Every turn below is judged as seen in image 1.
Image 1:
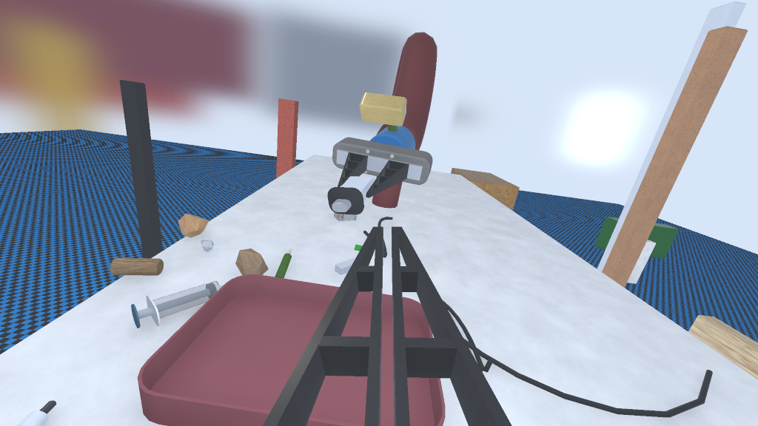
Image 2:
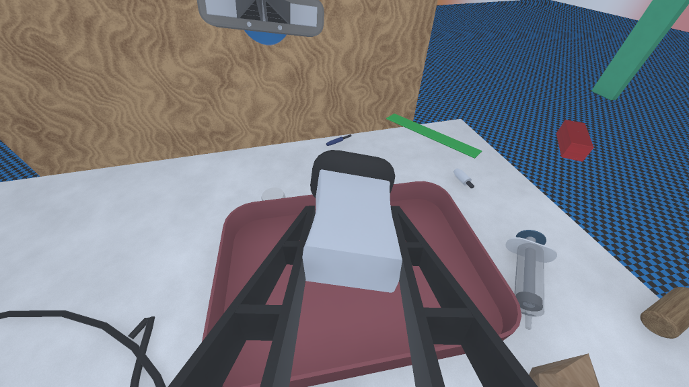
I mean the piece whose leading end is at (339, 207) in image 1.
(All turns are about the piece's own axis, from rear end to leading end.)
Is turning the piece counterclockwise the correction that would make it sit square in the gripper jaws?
No

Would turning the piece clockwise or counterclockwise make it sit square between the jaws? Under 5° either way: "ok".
Clockwise

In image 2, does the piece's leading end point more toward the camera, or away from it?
Away
